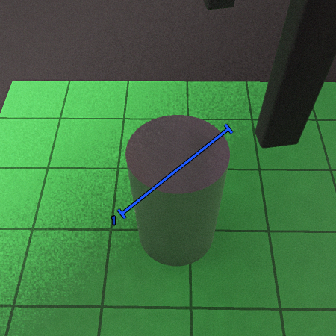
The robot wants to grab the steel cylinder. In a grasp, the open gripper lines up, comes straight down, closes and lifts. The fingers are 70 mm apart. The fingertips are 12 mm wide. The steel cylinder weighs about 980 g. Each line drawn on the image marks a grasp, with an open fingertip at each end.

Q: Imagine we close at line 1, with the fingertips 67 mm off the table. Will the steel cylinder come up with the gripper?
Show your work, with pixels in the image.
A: Open fingertips: (121, 213) and (228, 128)
Way in: clear.
The fingers overlap it by 7 mm from their tips.
Width at the pads: 46 mm
Once gripped, the pads press on it head-on.
Weight: about 980 g
Center of mass: (176, 198), 3 mm horizontally from the middle of where it's gripped
The pads can hold that.
Answer: Yes
